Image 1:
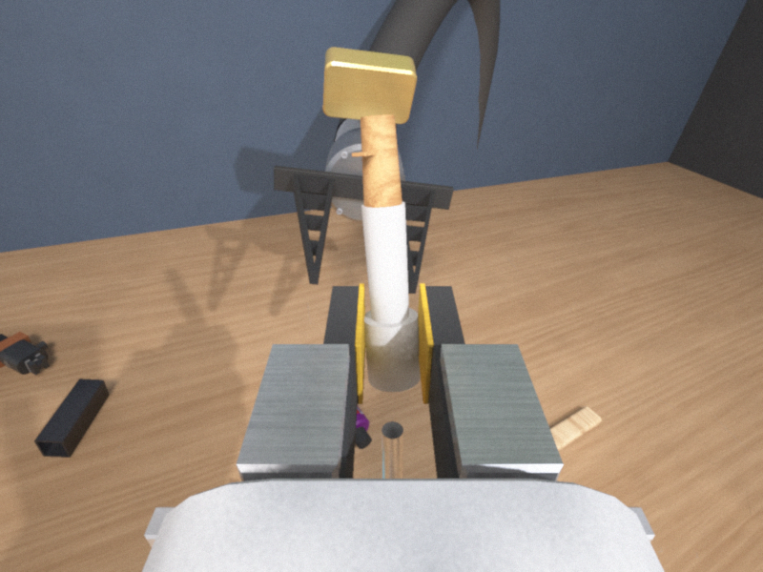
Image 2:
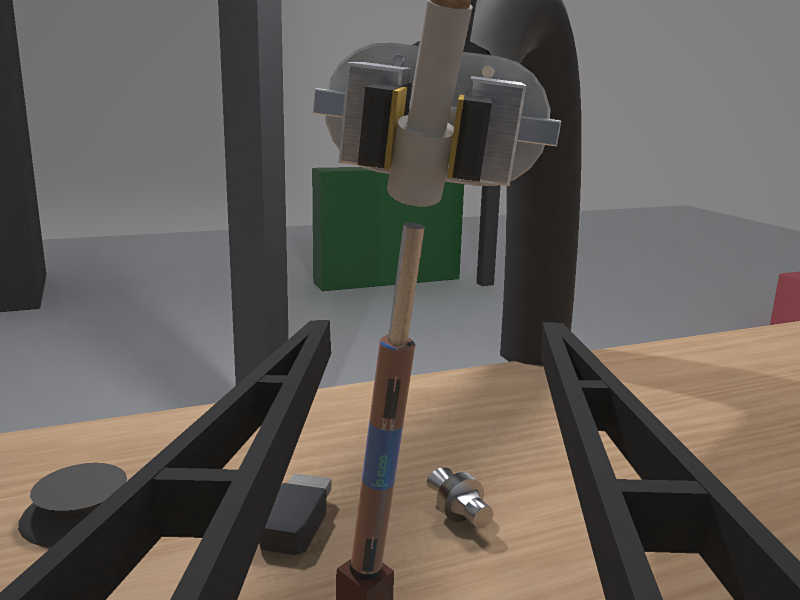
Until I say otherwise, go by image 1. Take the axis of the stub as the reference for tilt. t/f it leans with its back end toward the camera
false
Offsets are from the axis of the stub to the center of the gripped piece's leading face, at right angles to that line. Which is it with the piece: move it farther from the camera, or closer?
Move it closer to the camera, 10.1 mm.
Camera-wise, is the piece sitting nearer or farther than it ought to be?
farther
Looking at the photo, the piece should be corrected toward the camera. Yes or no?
Yes
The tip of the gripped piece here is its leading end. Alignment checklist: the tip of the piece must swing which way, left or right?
left
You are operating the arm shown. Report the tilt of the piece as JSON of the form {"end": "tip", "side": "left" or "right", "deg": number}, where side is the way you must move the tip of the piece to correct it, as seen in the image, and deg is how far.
{"end": "tip", "side": "left", "deg": 3}
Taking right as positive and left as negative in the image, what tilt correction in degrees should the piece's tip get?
-3°
